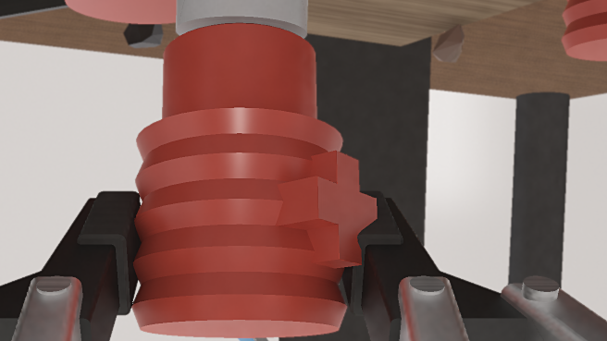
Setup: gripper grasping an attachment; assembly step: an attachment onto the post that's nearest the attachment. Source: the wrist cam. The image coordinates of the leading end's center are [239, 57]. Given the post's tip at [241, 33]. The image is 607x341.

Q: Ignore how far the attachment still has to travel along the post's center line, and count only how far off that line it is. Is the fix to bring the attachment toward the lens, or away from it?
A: Toward the lens, 2 mm.
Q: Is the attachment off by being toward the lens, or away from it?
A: Away from the lens, 2 mm.
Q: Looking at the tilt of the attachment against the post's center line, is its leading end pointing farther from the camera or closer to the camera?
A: farther
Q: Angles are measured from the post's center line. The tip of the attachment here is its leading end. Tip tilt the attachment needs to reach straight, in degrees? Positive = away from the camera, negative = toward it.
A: -13°
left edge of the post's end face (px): [175, 31]
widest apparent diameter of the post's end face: 131 px
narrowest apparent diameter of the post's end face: 31 px
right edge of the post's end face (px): [306, 35]
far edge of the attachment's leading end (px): [239, 87]
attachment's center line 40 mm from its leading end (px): [239, 275]
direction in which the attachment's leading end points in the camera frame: [0.00, -0.98, 0.20]
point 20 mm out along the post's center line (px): [238, 145]
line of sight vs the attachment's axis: 65 degrees
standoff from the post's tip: 4 mm
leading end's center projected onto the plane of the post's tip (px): [240, 36]
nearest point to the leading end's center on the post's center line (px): [240, 55]
